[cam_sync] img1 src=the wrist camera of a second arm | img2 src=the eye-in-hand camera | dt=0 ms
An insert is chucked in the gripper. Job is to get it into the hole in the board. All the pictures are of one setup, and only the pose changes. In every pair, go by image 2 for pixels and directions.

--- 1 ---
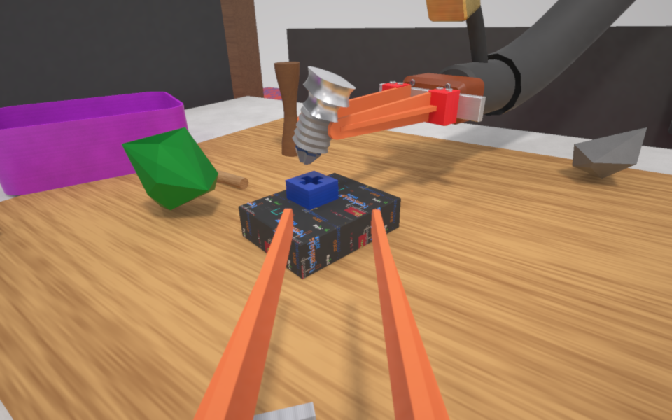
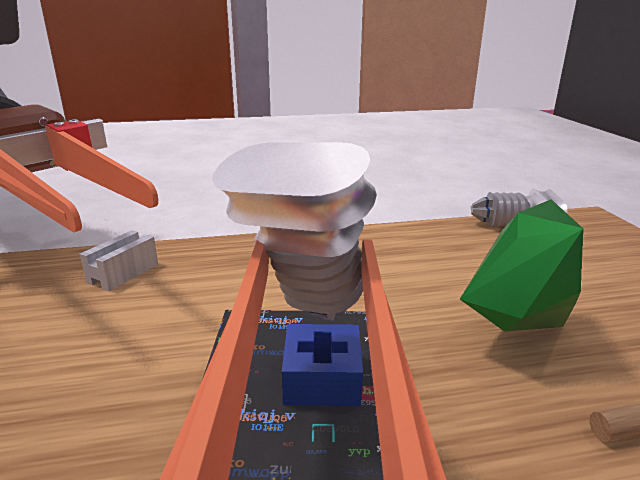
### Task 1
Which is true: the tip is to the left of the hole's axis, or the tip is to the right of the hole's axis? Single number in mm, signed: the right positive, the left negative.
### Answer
3.4

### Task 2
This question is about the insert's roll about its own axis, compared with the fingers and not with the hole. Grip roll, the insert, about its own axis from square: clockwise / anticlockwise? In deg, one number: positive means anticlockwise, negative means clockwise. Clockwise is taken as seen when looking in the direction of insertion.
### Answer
-22

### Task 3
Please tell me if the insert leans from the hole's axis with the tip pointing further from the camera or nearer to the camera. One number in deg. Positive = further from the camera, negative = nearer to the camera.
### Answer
15

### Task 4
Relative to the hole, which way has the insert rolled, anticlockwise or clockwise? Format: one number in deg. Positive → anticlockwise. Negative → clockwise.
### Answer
-23

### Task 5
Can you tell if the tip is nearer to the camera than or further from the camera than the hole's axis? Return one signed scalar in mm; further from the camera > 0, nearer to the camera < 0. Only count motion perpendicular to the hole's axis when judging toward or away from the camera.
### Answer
2.4
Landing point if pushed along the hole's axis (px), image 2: [332, 342]
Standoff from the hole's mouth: 12.3 mm

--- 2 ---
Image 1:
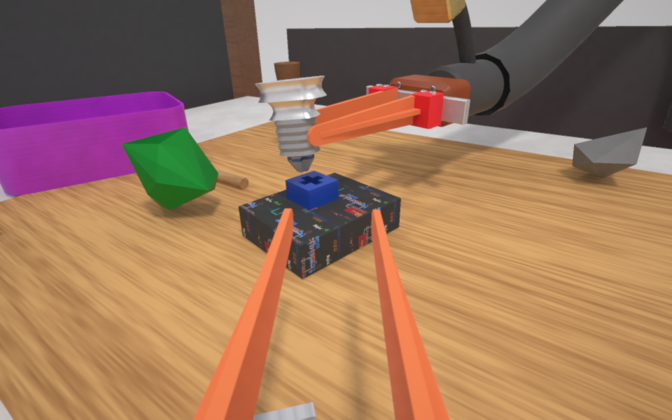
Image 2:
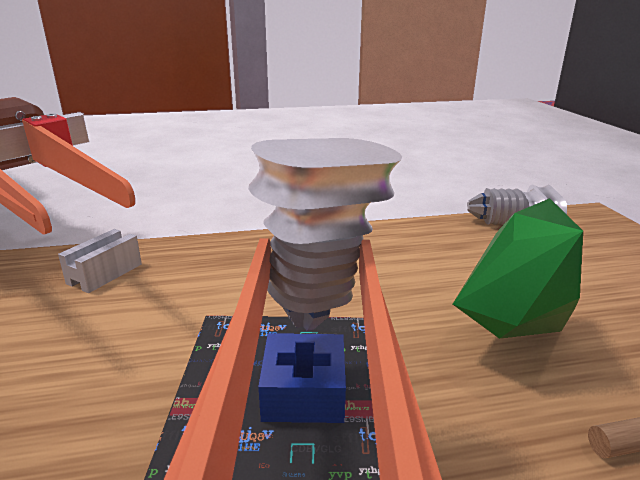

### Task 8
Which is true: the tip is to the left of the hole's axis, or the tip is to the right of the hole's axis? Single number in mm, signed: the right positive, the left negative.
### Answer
0.4

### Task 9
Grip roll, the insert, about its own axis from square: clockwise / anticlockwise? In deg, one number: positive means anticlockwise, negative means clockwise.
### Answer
32

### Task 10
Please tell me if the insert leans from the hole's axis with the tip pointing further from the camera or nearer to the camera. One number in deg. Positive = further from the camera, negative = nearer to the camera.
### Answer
0

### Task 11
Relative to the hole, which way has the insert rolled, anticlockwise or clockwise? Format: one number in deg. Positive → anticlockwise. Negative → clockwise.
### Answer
32

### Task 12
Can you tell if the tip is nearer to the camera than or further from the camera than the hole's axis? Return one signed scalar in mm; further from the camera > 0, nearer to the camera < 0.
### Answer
6.8
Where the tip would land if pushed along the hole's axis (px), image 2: [305, 345]
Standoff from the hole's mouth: 8.5 mm

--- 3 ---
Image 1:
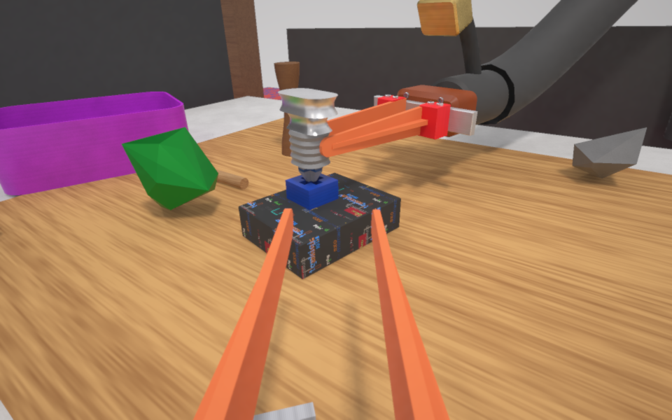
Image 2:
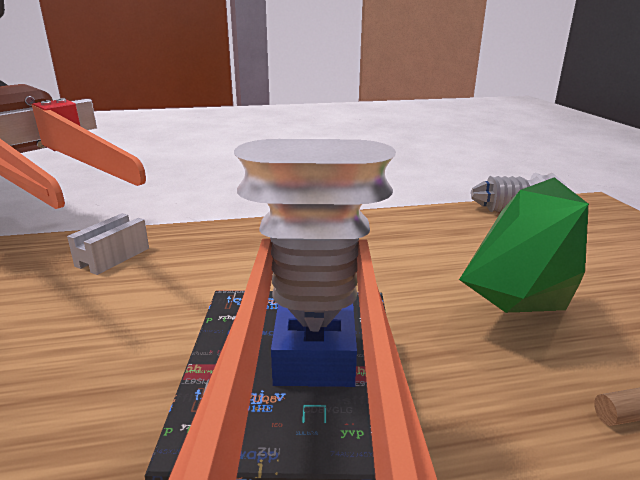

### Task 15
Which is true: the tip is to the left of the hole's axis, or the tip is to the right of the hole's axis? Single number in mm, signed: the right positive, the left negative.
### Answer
0.0

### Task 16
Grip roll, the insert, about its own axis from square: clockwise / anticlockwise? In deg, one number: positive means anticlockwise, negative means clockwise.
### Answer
0

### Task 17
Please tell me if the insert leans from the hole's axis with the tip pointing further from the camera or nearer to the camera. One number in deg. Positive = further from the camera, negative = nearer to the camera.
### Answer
0

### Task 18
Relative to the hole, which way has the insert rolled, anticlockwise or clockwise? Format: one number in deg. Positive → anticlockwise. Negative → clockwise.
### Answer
0

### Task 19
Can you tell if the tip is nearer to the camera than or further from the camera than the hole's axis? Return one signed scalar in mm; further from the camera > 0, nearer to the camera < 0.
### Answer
0.0
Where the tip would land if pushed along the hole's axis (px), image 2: [314, 324]
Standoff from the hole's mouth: 0.1 mm

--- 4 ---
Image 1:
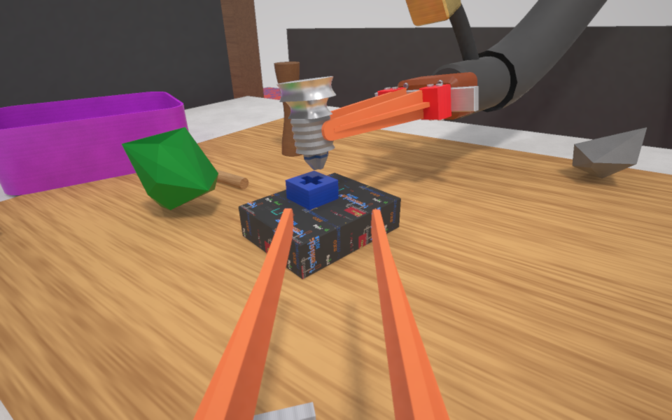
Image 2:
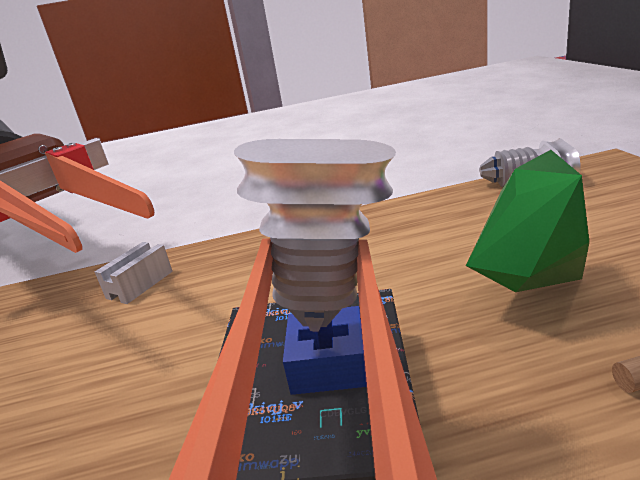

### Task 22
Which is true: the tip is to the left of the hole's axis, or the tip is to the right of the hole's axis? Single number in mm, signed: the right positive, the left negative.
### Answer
-2.2

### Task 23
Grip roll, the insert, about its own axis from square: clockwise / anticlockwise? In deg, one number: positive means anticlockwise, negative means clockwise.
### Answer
0

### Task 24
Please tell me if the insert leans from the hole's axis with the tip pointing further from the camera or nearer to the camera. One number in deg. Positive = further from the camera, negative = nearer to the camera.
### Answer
0

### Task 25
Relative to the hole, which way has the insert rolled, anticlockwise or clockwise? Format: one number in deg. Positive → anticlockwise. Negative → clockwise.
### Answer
0

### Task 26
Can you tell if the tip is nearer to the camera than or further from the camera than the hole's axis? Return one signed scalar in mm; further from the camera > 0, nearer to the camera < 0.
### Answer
-4.8
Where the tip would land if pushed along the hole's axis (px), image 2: [318, 342]
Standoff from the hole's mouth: 7.3 mm
